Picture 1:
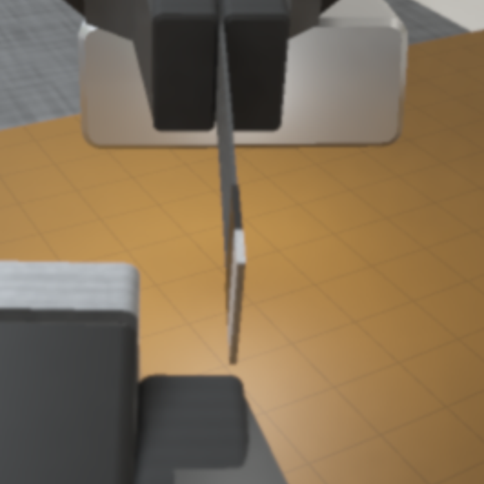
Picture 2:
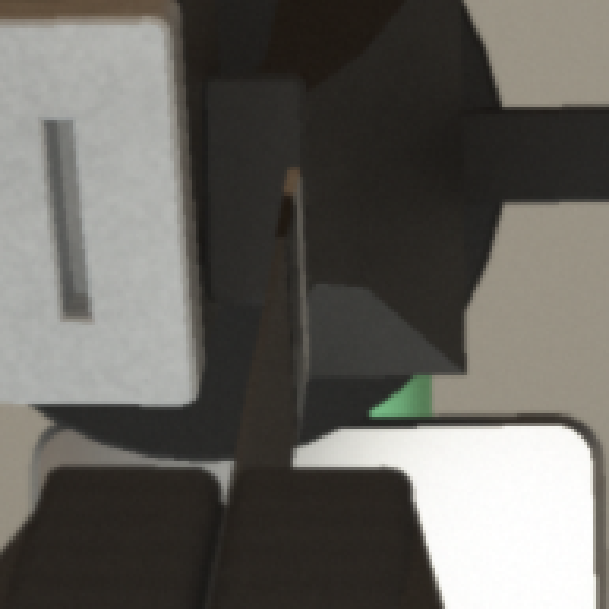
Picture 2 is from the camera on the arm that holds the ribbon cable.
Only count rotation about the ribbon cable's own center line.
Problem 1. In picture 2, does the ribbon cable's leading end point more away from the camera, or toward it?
away

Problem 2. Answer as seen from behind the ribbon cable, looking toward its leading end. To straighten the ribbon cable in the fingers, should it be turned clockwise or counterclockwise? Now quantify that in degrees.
0°
